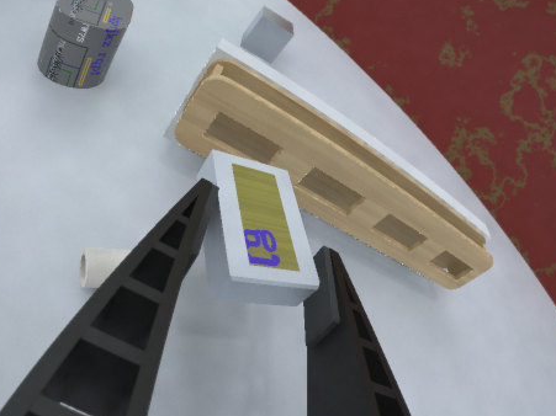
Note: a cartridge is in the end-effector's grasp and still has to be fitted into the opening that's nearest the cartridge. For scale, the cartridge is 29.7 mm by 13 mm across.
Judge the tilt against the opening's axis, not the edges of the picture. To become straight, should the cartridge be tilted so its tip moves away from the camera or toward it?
It should be tilted so its tip moves away from the camera.

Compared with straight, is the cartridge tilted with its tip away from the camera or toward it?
It's tilted with its tip toward the camera.

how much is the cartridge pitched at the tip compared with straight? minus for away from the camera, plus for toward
+6°

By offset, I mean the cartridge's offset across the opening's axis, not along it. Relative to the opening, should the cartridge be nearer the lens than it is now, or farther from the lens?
Farther

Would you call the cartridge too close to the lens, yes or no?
Yes

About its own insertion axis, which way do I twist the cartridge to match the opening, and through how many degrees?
Clockwise, through 3 degrees.

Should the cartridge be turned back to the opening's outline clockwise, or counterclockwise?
clockwise

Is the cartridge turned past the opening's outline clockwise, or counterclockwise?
counterclockwise

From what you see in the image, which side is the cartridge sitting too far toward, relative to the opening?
The right

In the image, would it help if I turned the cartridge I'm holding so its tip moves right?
Yes
